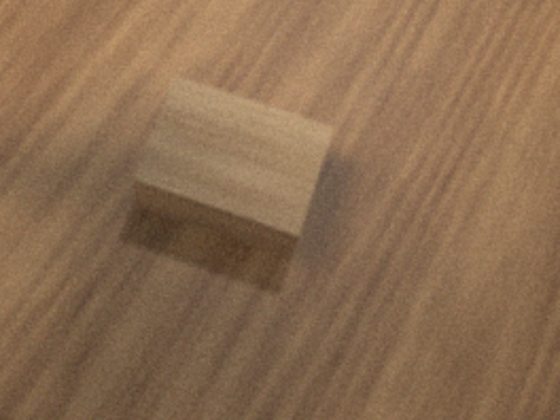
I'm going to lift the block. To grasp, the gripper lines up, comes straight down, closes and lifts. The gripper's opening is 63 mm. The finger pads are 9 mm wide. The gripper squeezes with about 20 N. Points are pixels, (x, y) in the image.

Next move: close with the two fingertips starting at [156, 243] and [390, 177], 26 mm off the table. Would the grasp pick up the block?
No
